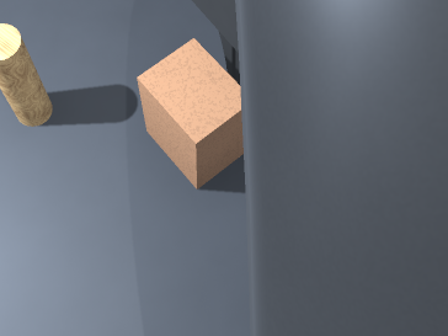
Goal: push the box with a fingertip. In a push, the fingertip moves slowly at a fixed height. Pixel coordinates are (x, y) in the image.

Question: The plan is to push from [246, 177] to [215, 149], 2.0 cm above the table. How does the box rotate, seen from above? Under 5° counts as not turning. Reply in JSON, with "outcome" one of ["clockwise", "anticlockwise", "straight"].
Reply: {"outcome": "straight"}
